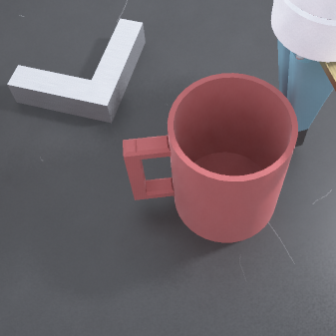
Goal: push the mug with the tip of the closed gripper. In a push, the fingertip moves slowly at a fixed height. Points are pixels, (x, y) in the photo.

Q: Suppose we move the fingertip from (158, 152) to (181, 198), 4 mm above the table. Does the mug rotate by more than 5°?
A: Yes.

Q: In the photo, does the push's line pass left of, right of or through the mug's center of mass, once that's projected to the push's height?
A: Left of it
